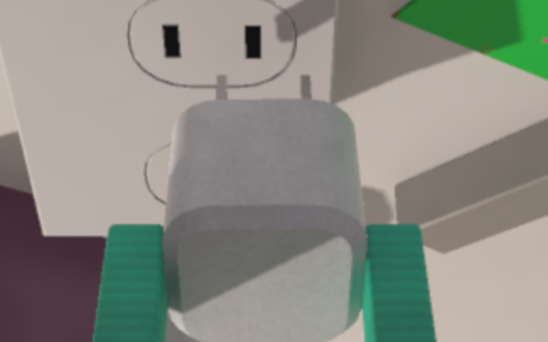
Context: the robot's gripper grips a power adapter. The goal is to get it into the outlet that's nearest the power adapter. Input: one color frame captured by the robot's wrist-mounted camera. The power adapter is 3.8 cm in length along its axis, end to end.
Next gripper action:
Tilt the power adapter's tail end 6 degrees further from the camera, pivoting on its leading end. Shift the power adapter 8.2 mm to the left and 3.6 mm nearer to the camera. Then guide it straight in.
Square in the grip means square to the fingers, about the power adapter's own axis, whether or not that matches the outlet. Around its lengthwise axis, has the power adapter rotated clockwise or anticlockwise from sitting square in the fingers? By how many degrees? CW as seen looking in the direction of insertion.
0 degrees
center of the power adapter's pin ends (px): (263, 88)
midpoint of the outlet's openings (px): (212, 41)
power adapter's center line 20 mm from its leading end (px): (264, 184)
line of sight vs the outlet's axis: 45 degrees
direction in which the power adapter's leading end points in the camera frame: [-0.01, -0.60, 0.80]
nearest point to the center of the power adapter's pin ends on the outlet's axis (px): (210, 70)
